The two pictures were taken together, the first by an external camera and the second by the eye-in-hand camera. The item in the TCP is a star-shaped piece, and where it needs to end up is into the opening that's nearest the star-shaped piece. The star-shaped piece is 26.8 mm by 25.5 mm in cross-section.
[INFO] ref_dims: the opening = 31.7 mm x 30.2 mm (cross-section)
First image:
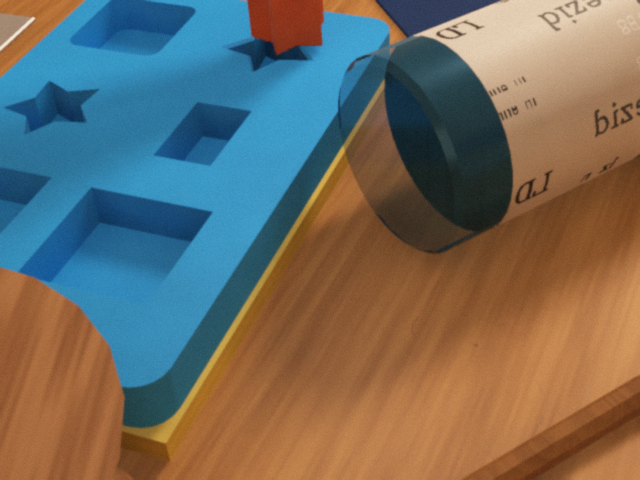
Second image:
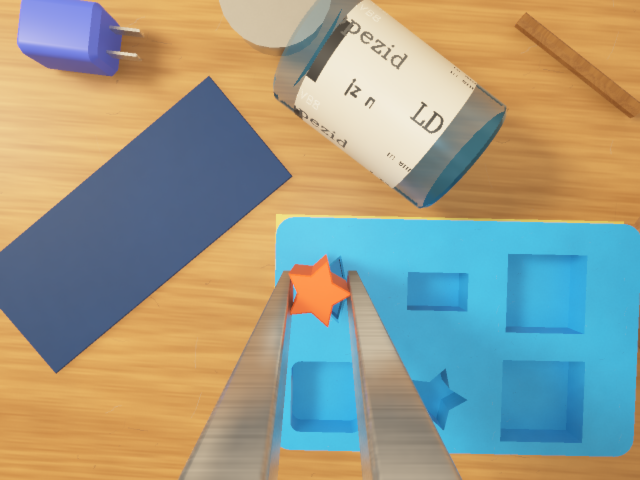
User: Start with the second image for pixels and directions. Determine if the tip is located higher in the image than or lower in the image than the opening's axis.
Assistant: Higher
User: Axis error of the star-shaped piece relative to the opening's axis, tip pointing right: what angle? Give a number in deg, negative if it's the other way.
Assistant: 0
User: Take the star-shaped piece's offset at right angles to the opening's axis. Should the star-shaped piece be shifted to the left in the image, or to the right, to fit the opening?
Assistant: It should be shifted to the right.
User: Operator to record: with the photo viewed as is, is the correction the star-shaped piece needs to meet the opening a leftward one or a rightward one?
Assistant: Rightward
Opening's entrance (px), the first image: [272, 45]
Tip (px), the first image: [291, 36]
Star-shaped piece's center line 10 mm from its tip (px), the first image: [288, 10]
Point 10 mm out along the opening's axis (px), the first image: [270, 20]
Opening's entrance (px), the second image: [328, 289]
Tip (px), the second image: [317, 280]
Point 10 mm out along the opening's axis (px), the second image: [329, 292]
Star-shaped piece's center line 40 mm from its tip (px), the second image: [317, 292]
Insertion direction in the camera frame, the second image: [0.00, -0.03, 1.00]
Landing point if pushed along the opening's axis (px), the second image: [317, 279]
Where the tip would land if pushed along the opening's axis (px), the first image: [291, 39]
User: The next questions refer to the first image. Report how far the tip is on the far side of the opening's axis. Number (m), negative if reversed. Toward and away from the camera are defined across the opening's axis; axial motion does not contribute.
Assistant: +0.003
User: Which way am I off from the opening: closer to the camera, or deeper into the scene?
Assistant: Deeper into the scene.
